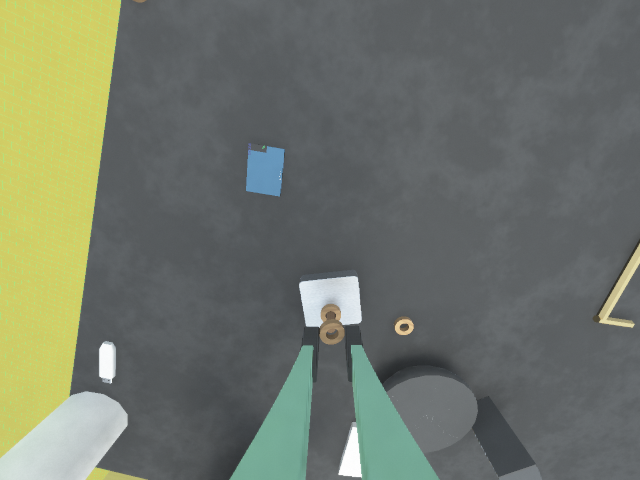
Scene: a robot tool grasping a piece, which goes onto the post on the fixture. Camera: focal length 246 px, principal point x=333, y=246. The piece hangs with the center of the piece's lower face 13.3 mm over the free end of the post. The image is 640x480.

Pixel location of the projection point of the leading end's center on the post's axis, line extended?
x=330, y=341

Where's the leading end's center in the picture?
x=331, y=329

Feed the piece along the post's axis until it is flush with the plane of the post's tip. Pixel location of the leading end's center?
x=331, y=317

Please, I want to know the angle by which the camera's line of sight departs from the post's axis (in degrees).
36°

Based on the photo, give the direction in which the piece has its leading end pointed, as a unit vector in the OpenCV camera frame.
[-0.14, -0.31, 0.94]

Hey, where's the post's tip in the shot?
x=330, y=328

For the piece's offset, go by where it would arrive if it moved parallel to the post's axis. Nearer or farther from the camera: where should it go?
farther

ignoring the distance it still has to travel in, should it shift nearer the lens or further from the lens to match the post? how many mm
further from the lens, 9.4 mm

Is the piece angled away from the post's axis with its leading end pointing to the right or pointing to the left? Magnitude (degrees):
left, 7°

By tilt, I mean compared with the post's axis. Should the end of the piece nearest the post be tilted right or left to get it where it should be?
right
